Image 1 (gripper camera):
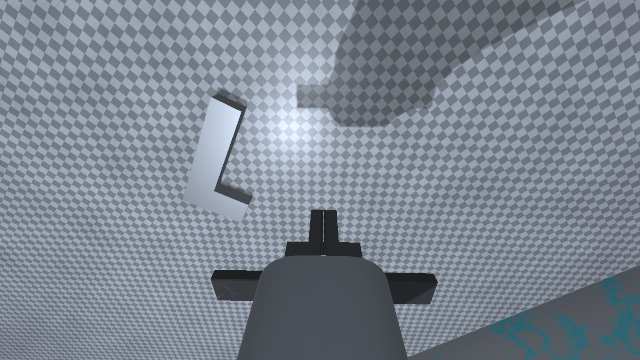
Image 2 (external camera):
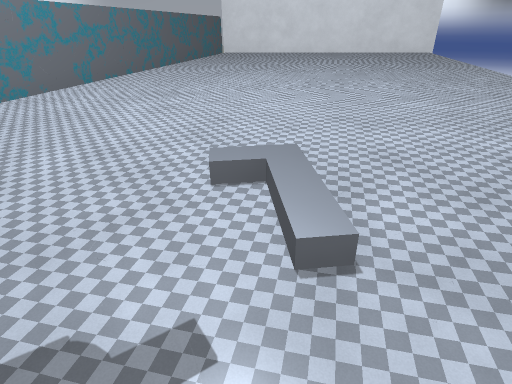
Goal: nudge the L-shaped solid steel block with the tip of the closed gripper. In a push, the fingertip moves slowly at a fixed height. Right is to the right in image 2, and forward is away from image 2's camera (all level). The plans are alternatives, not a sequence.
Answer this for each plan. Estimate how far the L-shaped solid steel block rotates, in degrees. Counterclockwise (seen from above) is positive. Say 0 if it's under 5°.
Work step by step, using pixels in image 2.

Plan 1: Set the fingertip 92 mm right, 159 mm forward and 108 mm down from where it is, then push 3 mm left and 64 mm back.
Center of mass: (279, 182)
Path: (277, 145) to (277, 175)
Looking along the push, its line passes 1 mm right of the center of mass.
That leaves almost no lever to turn it.
Answer: 0

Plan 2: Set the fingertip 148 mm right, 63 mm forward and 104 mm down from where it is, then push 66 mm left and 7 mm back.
Center of mass: (279, 182)
Path: (376, 189) to (270, 196)
Looking along the push, its line passes 22 mm left of the center of mass.
Pushing on the left turns it clockwise.
Answer: -31

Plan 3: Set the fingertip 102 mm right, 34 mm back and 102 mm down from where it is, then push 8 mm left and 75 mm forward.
Center of mass: (279, 182)
Path: (338, 314) to (293, 207)
Looking along the push, its line passes 1 mm right of the center of mass.
That leaves almost no lever to turn it.
Answer: 0

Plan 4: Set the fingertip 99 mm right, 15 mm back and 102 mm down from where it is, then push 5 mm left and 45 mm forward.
Center of mass: (279, 182)
Path: (320, 274) to (295, 216)
The line of the push goes through the center of mass.
That leaves almost no lever to turn it.
Answer: 0
